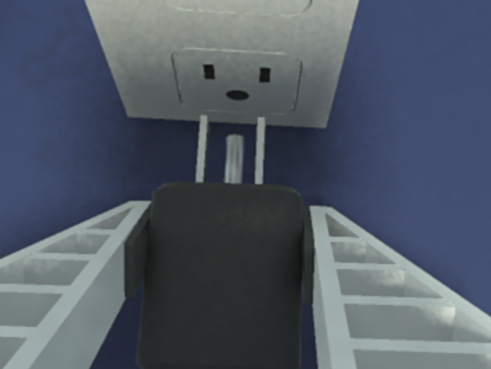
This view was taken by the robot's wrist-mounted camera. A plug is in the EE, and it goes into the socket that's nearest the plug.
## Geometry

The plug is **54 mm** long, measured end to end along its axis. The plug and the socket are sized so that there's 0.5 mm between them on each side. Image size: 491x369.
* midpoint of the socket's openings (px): (237, 84)
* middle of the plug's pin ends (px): (234, 128)
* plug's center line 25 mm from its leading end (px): (228, 234)

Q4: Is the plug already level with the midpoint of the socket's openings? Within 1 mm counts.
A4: no
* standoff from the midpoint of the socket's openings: 0.0099 m
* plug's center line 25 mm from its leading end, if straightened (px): (226, 232)
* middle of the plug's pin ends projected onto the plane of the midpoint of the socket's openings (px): (237, 90)

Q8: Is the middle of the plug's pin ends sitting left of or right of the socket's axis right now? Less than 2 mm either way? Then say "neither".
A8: neither

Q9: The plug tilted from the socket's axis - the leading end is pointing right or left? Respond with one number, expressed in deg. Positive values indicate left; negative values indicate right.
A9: 1

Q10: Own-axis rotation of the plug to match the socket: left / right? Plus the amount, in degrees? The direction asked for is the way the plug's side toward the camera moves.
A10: 2° right

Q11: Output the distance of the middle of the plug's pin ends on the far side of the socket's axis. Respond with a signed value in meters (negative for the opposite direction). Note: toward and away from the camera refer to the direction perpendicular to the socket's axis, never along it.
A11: 0.0034

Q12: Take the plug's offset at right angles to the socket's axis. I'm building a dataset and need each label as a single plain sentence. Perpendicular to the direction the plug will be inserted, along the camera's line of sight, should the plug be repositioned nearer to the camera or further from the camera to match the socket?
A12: It should be repositioned nearer to the camera.

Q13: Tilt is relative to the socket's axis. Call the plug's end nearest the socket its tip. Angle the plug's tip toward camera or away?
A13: away

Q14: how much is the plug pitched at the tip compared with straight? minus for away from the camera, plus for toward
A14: +3°
